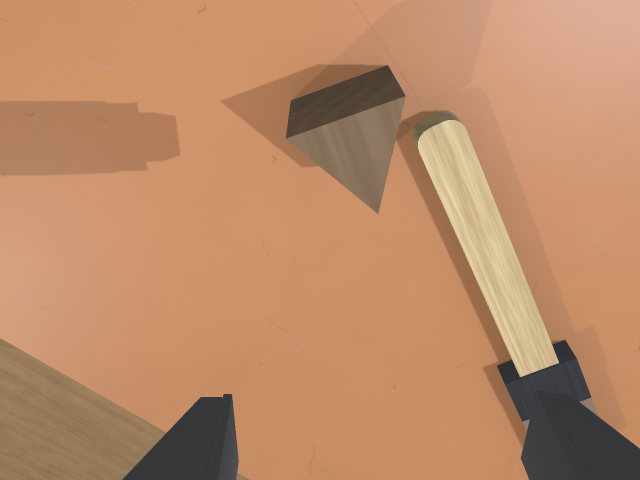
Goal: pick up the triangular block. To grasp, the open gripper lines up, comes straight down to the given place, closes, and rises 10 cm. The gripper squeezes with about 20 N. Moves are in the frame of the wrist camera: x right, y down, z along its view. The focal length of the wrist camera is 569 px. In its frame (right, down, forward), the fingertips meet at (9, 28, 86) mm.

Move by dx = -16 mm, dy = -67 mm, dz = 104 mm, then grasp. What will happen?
A finger hits the triangular block on the way in.

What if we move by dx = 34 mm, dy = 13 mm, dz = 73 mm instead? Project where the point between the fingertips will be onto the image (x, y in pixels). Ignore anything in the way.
(474, 388)
